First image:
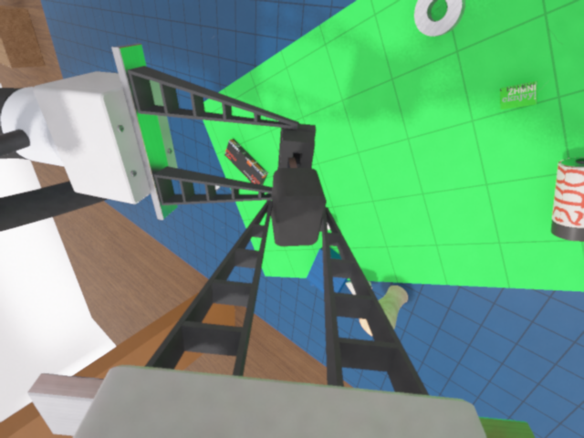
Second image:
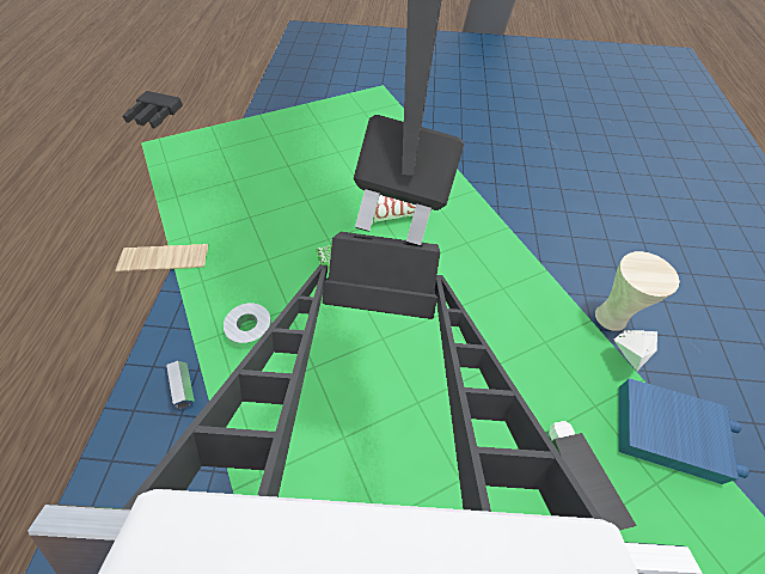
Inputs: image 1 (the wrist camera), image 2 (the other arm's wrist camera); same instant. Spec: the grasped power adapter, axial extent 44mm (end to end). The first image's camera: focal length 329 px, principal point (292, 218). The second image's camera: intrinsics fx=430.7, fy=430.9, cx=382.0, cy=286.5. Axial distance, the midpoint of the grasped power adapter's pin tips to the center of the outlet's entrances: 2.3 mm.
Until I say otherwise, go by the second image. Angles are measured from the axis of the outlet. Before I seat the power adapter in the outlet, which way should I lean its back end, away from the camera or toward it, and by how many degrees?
Toward the camera, by 8.4 degrees.
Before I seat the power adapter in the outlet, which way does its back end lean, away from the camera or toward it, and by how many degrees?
Away from the camera, by 8.4 degrees.
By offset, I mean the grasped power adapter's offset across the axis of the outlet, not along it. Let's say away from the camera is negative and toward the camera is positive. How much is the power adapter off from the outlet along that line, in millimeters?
+4 mm
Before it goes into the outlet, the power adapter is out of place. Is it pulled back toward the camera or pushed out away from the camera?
Pulled back
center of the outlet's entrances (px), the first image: (295, 174)
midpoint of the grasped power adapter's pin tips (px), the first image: (289, 175)
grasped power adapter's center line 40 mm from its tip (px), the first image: (298, 220)
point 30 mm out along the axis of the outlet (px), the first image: (295, 199)
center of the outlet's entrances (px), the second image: (387, 241)
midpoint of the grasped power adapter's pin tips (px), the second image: (387, 237)
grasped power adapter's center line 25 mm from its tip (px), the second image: (404, 178)
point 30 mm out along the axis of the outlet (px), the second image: (396, 169)
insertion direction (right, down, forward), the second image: [-0.12, 0.96, 0.26]
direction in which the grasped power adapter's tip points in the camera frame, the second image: [-0.27, 0.96, 0.12]
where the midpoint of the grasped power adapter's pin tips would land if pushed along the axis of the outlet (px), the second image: (386, 242)
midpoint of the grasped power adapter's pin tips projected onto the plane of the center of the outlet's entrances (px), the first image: (289, 174)
